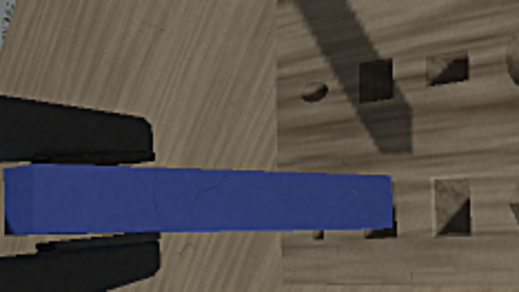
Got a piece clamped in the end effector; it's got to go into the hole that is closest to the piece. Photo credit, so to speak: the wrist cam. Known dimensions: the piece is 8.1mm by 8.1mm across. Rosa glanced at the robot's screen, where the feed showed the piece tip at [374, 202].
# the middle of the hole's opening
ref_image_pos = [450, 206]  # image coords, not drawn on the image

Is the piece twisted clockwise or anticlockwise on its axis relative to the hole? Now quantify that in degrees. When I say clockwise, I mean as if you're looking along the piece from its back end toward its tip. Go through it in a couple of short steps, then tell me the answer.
Across its tip, its midline runs from [373, 177] to [374, 228]
Matched to the hole, that would run from [374, 177] to [374, 228]
So it's rolled about 0°
So: 0°
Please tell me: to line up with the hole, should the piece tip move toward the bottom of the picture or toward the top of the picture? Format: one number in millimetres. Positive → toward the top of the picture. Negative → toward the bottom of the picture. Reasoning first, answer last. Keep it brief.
Tip at [374, 202], hole at [450, 206]
Gap along the axis ≈ 15.8 mm
Pushed straight in, it lands at [448, 199]
Its miss has a component of 6.6 px toward the top of the picture
Scale that way ≈ 6.04 px/mm
Offset = 6.6 / 6.04 = 1.1 mm
So: -1.1
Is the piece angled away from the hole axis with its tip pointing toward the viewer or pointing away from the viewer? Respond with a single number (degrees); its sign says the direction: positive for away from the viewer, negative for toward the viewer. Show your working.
Tip at [374, 202]
50 mm back along its center line: [112, 200]
If it were straight, that would be at [89, 216]
The difference has a component of 20.1 px toward the viewer
At about 2.96 px/mm, that's 20.1 / 2.96 = 6.8 mm
Its back end leans asin(6.8 / 50) = 8° that way, so its tip points away from the viewer
So: +8
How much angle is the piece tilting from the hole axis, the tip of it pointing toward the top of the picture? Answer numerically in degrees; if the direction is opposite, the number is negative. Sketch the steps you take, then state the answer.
Tip at [374, 202]
50 mm back along its center line: [112, 200]
If it were straight, that would be at [89, 216]
The difference has a component of 14.1 px toward the top of the picture
At about 7.78 px/mm, that's 14.1 / 7.78 = 1.8 mm
Its back end leans asin(1.8 / 50) = 2° that way, so its tip points toward the bottom of the picture
So: -2
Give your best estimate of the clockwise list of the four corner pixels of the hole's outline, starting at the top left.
[432, 179], [467, 177], [469, 233], [434, 234]
